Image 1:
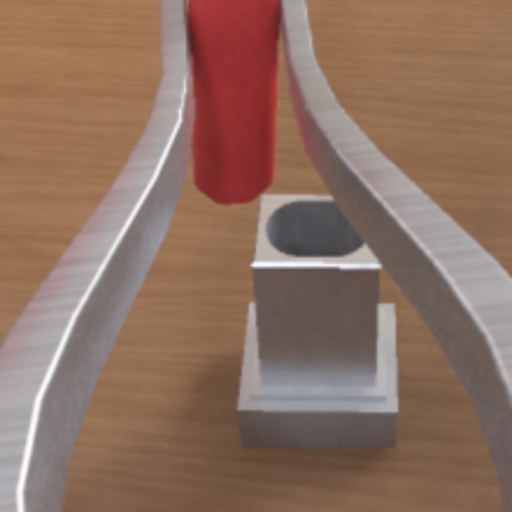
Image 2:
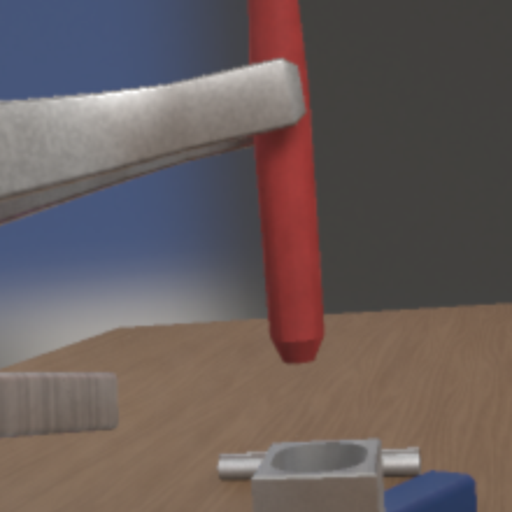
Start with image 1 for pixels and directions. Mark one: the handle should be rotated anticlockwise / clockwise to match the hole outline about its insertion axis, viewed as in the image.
clockwise
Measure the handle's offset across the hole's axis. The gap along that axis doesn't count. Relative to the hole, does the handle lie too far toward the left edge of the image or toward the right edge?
It lies too far toward the left edge.
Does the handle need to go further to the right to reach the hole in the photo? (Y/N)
Y
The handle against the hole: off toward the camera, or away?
toward the camera
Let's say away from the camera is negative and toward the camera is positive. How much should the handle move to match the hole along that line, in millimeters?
-2.2 mm
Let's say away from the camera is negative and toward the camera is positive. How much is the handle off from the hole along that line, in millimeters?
+2.2 mm
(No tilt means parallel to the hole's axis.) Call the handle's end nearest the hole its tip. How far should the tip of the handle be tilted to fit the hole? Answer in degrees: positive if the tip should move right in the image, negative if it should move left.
+3.4°
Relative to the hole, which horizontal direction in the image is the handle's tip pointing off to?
Left
